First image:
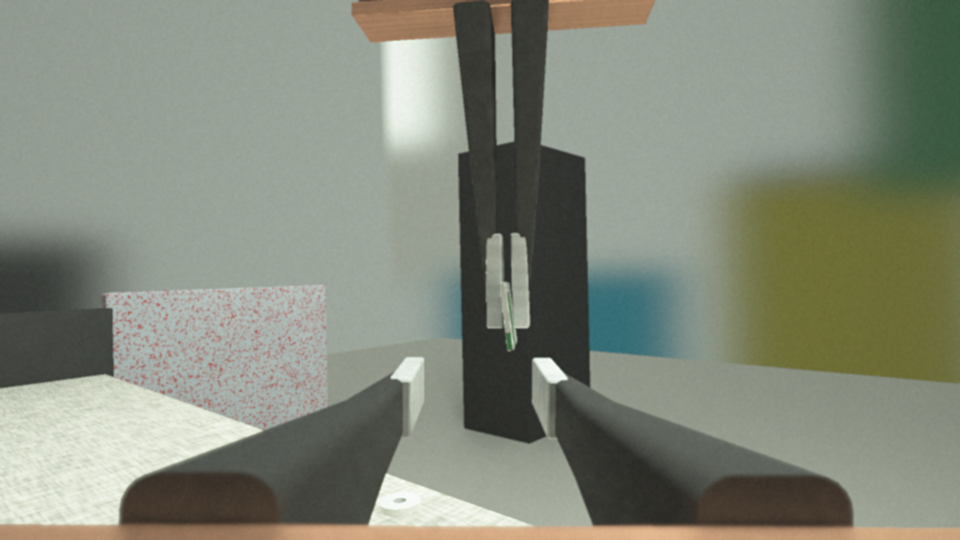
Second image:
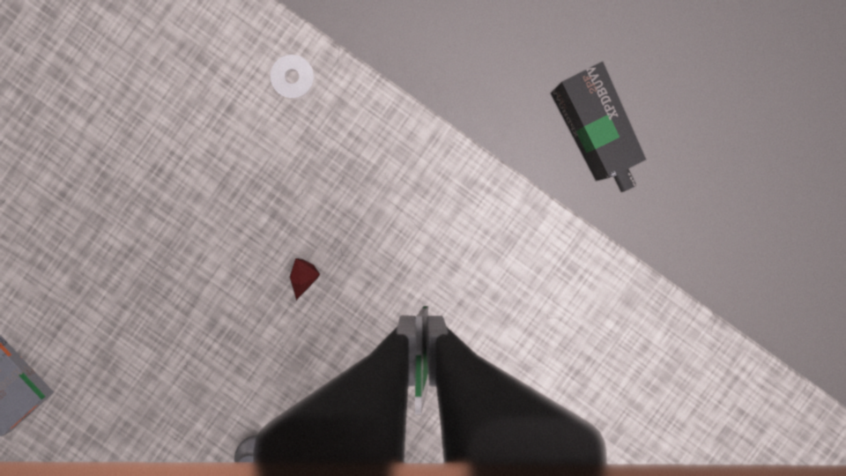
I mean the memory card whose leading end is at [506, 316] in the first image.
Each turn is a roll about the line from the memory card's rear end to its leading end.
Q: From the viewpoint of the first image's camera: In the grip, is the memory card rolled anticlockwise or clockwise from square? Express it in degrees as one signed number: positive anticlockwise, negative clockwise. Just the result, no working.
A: 6.2

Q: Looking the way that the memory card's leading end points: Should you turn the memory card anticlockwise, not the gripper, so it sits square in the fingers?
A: Yes
